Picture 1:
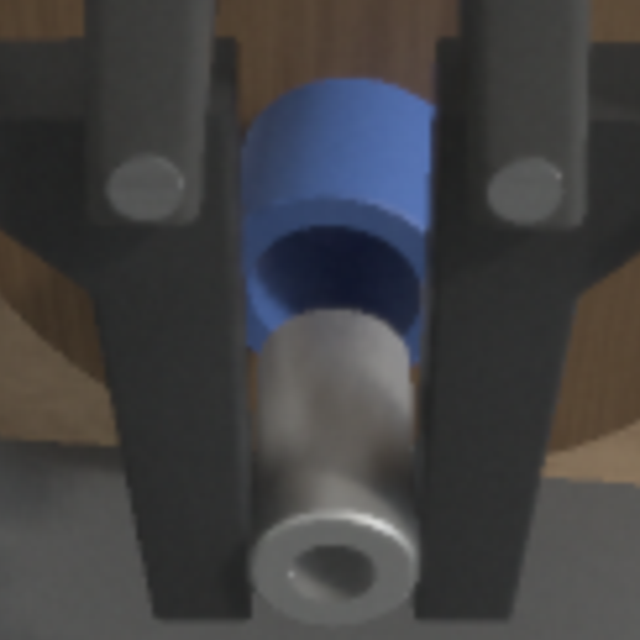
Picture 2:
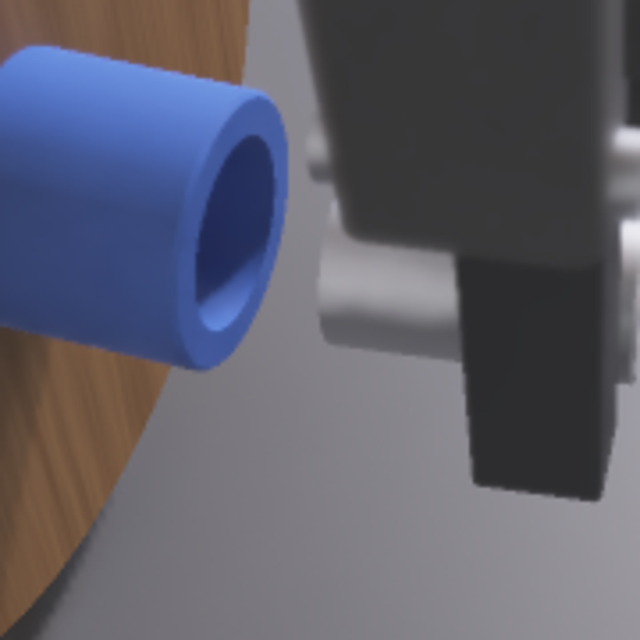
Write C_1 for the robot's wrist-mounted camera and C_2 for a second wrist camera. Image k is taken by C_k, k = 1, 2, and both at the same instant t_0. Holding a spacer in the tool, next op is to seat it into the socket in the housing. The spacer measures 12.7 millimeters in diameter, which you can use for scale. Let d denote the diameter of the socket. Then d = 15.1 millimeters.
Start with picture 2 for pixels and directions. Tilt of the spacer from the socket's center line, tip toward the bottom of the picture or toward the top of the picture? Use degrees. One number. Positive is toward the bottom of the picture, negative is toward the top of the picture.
5.1
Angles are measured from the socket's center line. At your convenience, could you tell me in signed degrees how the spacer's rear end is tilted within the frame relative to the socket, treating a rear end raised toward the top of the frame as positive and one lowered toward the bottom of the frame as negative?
+5.1°
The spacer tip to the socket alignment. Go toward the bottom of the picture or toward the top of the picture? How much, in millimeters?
0 mm
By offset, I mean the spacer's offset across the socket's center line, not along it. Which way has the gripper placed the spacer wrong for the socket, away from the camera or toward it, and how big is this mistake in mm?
Away from the camera, 1 mm.
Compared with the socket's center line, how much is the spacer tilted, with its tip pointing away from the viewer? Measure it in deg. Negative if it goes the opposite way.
-2.6
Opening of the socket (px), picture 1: (335, 293)
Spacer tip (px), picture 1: (333, 367)
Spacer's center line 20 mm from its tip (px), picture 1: (333, 541)
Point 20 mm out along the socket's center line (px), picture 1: (310, 457)
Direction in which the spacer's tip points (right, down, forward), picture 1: [-0.01, -0.73, 0.68]
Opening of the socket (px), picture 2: (236, 232)
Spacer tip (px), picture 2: (342, 261)
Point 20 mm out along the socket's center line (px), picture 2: (491, 289)
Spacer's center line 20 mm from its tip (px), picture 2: (603, 295)
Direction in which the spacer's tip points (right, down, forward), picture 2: [-0.99, -0.13, 0.10]
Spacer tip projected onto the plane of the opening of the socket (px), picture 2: (241, 239)
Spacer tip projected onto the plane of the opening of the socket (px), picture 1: (343, 305)
